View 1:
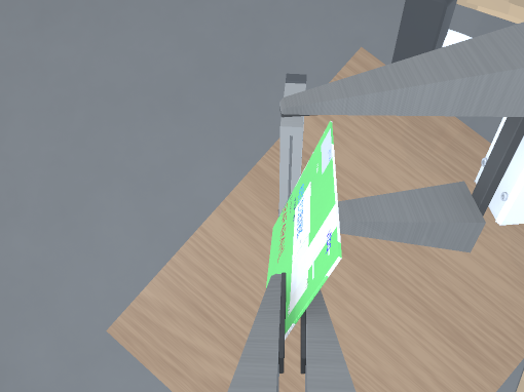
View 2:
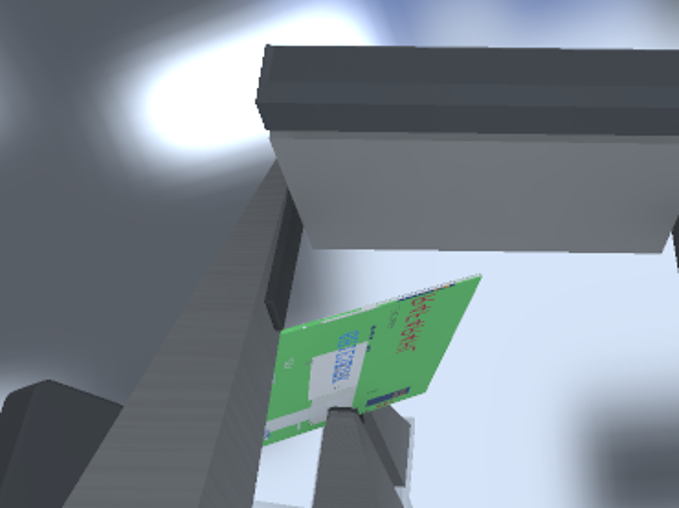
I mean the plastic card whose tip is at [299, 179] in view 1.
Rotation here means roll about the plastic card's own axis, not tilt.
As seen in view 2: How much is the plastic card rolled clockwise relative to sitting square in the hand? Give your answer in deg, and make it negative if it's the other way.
-25
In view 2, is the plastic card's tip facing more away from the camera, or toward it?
Toward
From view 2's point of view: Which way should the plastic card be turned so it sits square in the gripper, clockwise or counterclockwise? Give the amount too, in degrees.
25° clockwise
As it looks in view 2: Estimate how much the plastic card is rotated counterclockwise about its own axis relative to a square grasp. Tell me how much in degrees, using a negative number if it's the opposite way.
+25
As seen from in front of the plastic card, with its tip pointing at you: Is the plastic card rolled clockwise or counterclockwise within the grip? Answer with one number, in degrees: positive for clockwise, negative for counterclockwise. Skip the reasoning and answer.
-25
